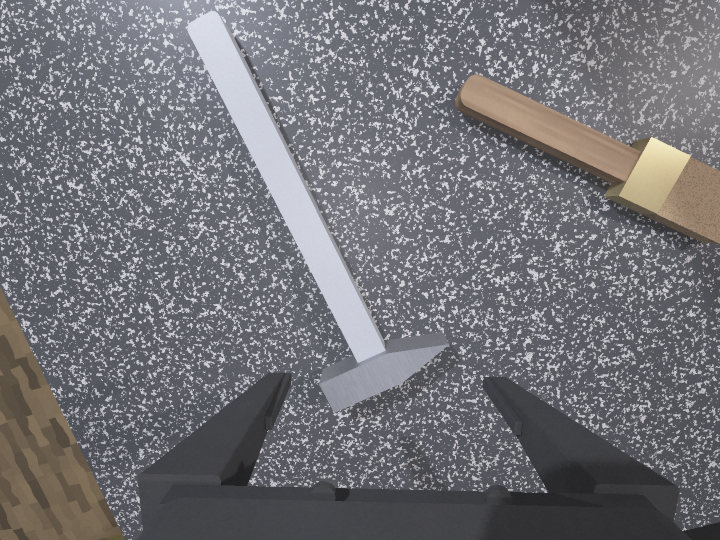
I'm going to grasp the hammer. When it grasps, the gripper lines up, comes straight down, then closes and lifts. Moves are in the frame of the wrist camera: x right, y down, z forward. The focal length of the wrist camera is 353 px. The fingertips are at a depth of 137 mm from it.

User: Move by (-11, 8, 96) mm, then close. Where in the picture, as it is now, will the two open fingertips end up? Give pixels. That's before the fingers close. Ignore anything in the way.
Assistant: (303, 345) and (415, 347)

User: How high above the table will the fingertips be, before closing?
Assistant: 5 mm

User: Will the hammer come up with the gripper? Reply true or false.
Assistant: false

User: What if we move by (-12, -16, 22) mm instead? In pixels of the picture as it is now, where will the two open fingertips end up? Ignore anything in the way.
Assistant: (274, 327) and (438, 330)

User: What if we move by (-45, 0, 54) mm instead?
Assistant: (227, 347) and (363, 350)
